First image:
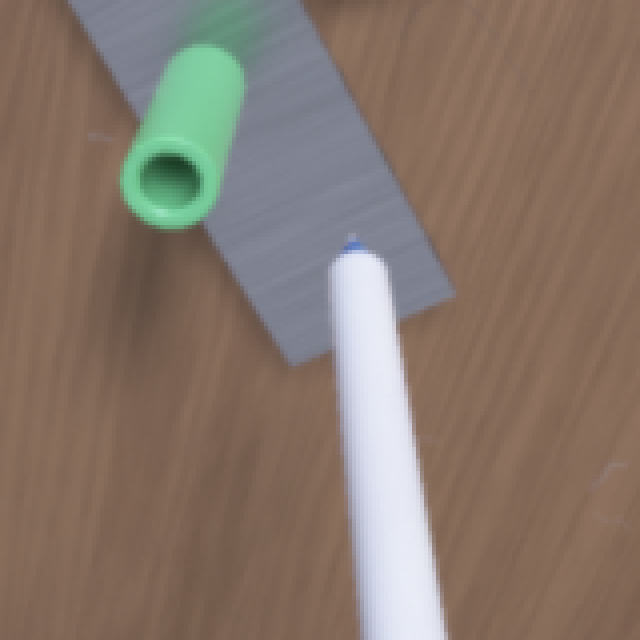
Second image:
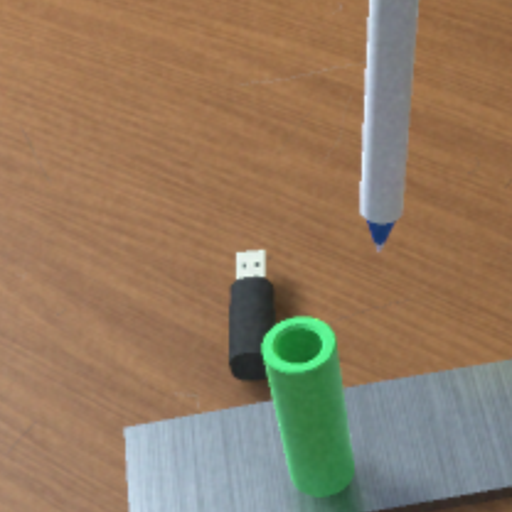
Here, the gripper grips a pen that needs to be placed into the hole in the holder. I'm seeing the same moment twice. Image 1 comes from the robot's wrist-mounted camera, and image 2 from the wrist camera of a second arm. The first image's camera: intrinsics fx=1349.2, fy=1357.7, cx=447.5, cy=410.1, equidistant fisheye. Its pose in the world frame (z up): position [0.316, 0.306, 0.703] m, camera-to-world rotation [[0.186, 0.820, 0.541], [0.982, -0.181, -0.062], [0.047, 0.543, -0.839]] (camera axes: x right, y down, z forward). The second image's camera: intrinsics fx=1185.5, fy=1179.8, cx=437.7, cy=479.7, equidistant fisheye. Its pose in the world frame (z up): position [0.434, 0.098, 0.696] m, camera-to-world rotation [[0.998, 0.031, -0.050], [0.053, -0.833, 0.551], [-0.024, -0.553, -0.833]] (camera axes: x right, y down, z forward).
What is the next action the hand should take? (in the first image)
Swing the pen's back end 5° left and 4° toward the camera, pivoting on its leading end. Move the pen 30 mm left and 3 mm toward the camera. Then guide it straight in.
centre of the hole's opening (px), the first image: [169, 184]
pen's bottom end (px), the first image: [352, 238]
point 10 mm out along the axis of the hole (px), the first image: [160, 211]
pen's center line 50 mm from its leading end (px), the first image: [377, 435]
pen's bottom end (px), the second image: [379, 250]
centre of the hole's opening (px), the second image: [298, 343]
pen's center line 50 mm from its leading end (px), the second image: [390, 63]
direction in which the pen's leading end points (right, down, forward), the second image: [-0.08, 0.59, 0.80]
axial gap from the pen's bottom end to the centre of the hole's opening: 1 mm
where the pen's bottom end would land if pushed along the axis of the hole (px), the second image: [379, 254]
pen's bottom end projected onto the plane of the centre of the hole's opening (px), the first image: [352, 234]
